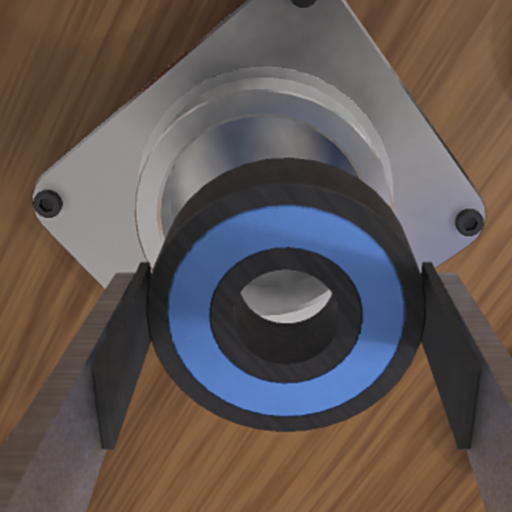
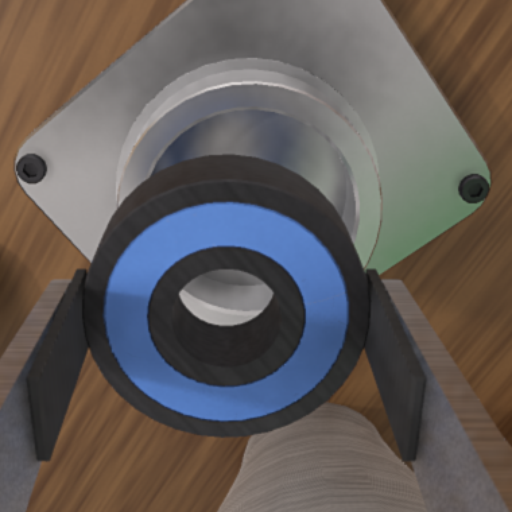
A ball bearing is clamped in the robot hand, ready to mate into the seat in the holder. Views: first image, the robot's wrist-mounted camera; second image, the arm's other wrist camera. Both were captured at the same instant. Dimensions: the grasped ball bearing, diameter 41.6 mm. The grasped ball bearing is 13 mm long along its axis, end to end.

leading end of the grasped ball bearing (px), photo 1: (286, 280)
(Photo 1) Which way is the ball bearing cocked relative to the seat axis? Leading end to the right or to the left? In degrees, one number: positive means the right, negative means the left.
0
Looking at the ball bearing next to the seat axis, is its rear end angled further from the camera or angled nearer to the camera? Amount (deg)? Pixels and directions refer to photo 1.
0°
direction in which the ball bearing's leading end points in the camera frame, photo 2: [0.00, -0.42, 0.91]
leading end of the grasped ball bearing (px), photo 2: (226, 281)
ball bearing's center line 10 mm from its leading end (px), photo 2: (226, 309)
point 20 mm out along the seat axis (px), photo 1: (260, 258)
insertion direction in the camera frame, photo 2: [0.00, -0.42, 0.91]
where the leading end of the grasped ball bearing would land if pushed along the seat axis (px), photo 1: (286, 219)
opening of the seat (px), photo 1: (263, 220)
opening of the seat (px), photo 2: (249, 217)
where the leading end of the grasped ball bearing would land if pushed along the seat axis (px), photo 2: (226, 218)
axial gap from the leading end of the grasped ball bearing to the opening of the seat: 30 mm
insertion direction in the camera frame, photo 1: [0.00, -0.41, 0.91]
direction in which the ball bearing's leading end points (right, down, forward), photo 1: [0.00, -0.42, 0.91]
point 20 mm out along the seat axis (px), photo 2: (252, 257)
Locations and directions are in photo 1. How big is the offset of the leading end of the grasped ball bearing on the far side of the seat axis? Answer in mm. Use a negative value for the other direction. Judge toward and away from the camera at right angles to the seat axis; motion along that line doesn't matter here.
0
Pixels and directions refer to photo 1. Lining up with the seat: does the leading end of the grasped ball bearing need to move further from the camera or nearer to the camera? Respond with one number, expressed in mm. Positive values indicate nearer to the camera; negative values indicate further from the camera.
0
